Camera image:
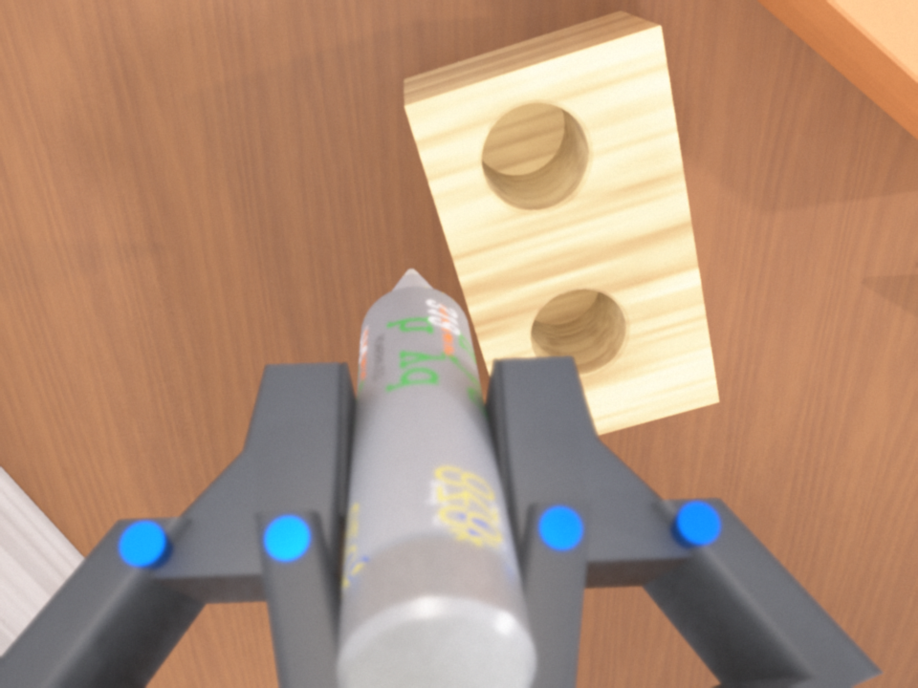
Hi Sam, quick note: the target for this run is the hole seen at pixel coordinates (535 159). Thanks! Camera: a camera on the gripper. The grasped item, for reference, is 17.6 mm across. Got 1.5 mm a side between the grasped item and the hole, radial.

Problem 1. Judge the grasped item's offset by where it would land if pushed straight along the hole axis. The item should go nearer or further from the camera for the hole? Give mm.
Nearer, 13.7 mm.
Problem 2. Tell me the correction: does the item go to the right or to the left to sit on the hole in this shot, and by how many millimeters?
To the right, 28.3 millimeters
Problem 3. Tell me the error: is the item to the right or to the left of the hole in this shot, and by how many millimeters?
To the left, 28.3 millimeters
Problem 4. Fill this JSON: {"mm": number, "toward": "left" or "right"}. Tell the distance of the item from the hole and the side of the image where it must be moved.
{"mm": 28.3, "toward": "right"}
